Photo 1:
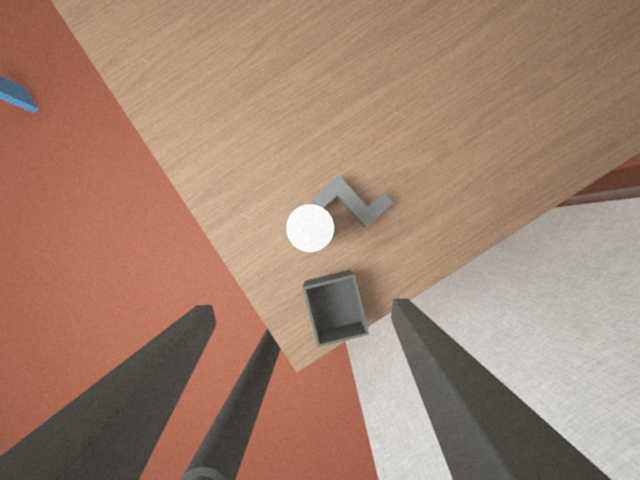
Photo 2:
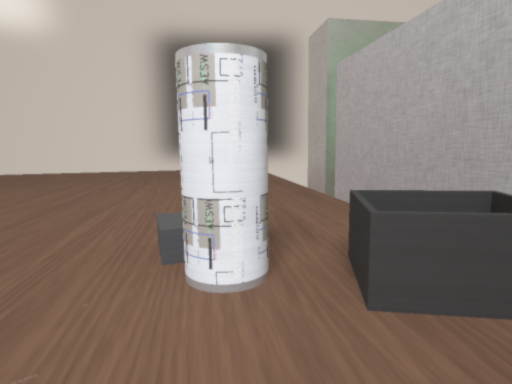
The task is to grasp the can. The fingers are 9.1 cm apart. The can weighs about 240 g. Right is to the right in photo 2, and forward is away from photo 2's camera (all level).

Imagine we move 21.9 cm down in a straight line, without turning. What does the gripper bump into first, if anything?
Nothing
